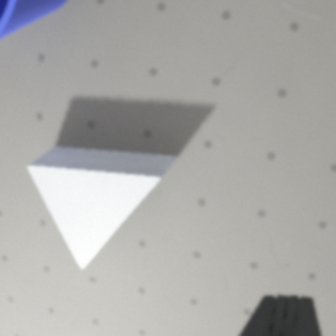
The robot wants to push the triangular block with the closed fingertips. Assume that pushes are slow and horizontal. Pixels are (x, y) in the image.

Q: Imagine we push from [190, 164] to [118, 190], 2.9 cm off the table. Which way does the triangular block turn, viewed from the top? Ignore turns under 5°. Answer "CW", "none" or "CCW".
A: none
